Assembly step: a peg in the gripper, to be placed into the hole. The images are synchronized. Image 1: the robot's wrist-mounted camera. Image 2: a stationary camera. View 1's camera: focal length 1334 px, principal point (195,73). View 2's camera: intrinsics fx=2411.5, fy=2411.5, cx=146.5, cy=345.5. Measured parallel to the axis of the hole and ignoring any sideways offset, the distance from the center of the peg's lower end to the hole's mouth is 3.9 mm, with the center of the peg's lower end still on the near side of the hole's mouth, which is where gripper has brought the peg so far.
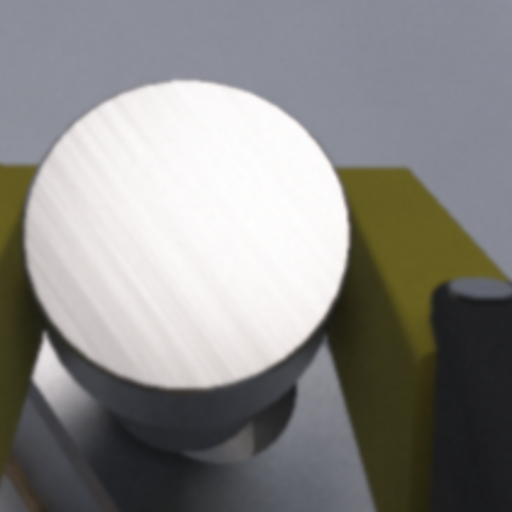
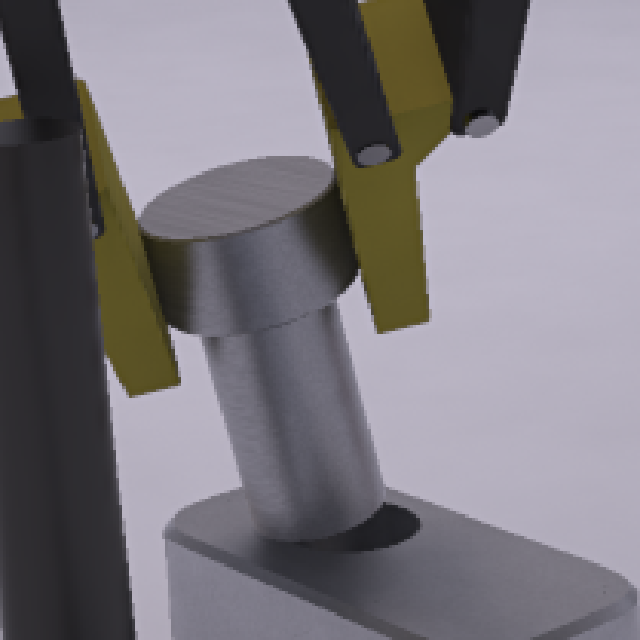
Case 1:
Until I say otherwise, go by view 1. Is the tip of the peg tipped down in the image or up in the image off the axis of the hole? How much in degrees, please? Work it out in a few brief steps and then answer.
Tip at (185,366)
50 mm back along its center line: (186,243)
If it were straight, that would be at (281,202)
The difference has a component of 44.7 px down in the image
At about 9.26 px/mm, that's 44.7 / 9.26 = 4.8 mm
Its rear end leans asin(4.8 / 50) = 6° that way, so its tip points up in the image
Answer: 6° up
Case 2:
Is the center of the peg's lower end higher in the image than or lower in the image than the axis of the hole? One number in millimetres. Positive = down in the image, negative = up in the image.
-0.1
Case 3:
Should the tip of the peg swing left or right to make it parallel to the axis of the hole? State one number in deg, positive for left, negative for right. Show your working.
Tip at (185,366)
50 mm back along its center line: (186,243)
If it were straight, that would be at (281,202)
The difference has a component of 93.4 px left
At about 9.95 px/mm, that's 93.4 / 9.95 = 9.4 mm
Its rear end leans asin(9.4 / 50) = 11° that way, so its tip points right
Answer: 11
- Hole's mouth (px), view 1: (217,379)
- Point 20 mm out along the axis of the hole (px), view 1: (251,326)
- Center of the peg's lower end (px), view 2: (318,505)
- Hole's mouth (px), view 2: (351,526)
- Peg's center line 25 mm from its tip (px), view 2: (281,368)
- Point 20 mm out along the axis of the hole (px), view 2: (345,409)
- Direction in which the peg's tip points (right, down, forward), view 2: [0.26, 0.89, 0.38]
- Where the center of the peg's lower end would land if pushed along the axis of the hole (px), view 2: (320,528)
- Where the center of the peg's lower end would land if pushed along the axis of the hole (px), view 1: (179,376)
